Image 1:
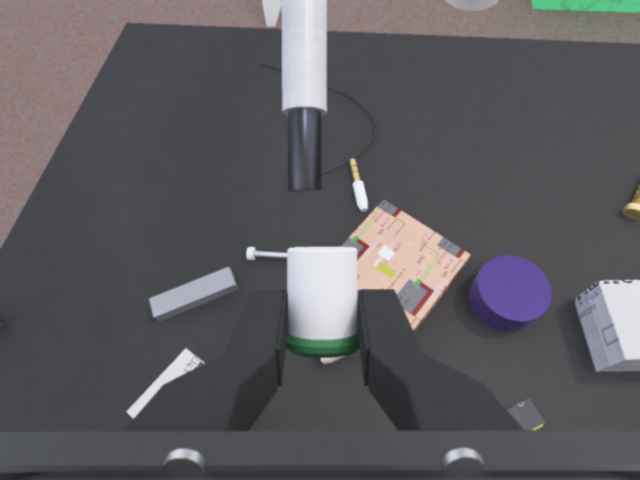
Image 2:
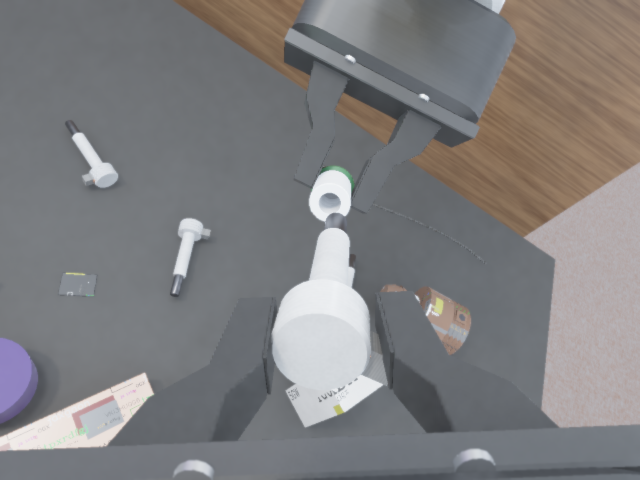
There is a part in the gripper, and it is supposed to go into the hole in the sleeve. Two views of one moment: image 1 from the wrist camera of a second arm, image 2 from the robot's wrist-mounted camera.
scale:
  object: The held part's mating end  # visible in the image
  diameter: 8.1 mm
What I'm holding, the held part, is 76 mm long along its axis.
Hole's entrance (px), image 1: [322, 248]
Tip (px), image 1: [305, 191]
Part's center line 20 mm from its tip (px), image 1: [304, 108]
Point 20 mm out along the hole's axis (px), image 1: [321, 164]
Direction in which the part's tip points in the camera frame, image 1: [0.00, 1.00, 0.02]
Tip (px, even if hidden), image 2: [336, 222]
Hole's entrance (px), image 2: [329, 203]
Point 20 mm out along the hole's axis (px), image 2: [326, 221]
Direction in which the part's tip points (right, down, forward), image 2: [0.08, -0.40, 0.91]
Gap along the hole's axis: 13.7 mm
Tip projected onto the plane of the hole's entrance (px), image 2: [337, 209]
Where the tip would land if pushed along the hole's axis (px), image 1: [305, 248]
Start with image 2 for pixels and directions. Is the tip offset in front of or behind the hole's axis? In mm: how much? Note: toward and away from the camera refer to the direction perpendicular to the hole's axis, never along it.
2.2 mm behind
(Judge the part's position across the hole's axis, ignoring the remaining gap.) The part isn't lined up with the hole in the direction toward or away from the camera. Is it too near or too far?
Too far
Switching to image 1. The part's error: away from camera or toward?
Away from the camera.
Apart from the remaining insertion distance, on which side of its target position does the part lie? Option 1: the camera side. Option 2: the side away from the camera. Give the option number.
2
